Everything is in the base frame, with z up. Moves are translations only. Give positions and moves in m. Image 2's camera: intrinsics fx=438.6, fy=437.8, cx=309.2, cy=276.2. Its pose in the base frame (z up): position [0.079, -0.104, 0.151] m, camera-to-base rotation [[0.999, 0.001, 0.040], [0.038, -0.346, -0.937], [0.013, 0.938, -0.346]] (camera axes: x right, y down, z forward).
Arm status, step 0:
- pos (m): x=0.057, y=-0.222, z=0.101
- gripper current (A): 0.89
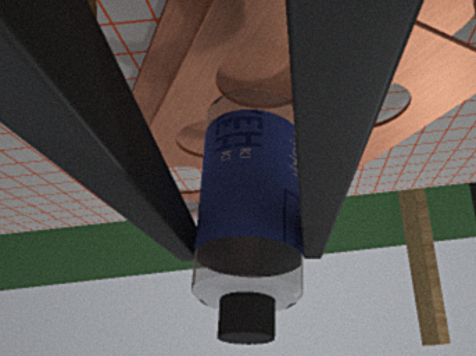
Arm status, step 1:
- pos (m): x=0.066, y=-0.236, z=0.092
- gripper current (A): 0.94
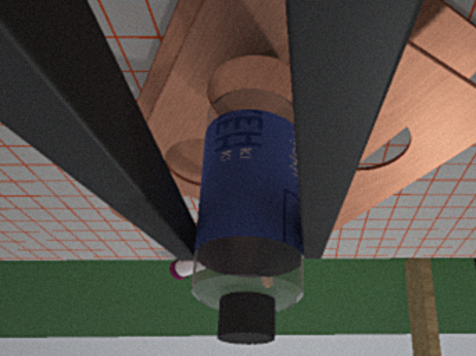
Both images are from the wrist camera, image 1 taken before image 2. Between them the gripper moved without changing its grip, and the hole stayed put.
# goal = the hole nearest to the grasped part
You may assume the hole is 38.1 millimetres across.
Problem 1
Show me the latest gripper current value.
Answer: 0.94 A
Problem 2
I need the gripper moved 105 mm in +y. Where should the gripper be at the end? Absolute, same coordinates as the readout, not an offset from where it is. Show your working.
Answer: Now at x=0.066, y=-0.236, z=0.092
Move by x=0.000, y=0.105, z=0.000
x: 0.066 + 0.000 = 0.066
y: -0.236 + 0.105 = -0.131
z: 0.092 + 0.000 = 0.092
Answer: x=0.066, y=-0.131, z=0.092
